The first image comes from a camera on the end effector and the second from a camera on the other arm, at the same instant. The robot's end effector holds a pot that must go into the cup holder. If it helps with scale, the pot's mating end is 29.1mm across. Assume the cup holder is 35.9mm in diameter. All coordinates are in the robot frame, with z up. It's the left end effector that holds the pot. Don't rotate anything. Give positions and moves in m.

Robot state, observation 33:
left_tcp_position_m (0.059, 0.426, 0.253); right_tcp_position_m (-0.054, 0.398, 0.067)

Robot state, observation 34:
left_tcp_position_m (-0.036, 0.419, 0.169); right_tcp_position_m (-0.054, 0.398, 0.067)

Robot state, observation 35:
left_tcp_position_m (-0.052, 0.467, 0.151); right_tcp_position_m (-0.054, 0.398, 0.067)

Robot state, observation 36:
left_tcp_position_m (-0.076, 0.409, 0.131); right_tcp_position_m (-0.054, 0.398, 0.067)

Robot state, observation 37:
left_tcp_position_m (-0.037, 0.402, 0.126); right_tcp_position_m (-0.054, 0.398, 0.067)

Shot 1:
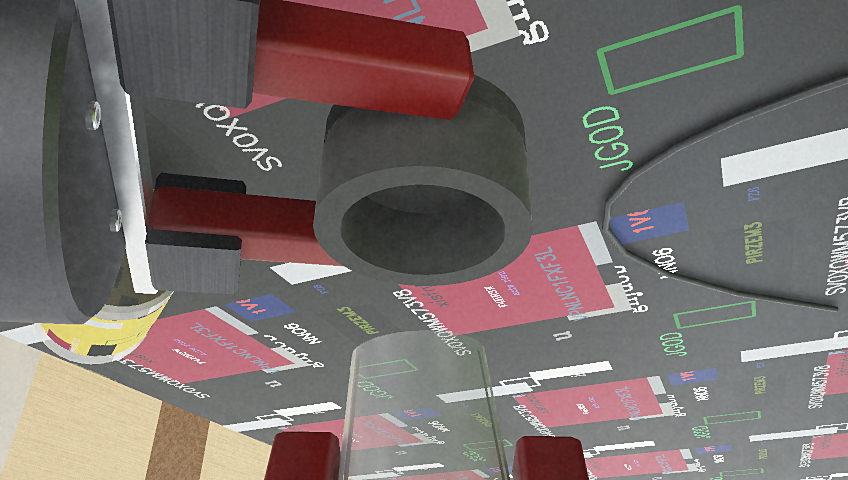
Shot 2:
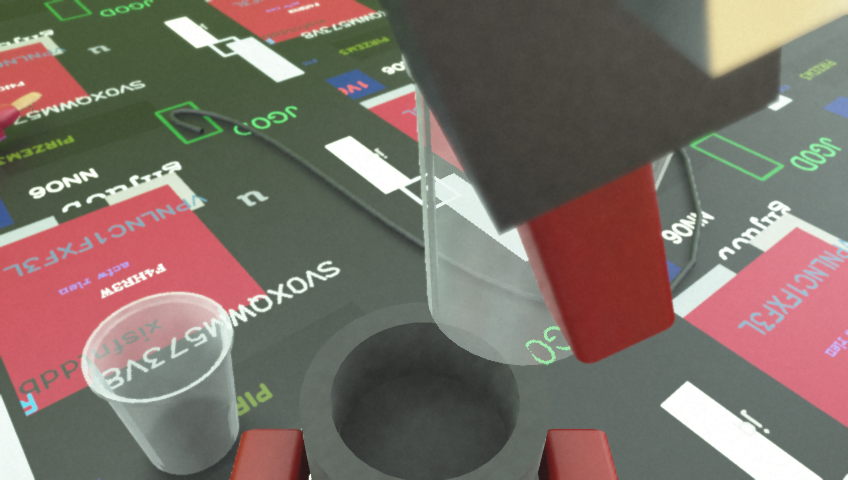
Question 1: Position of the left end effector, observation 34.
(-0.036, 0.419, 0.169)
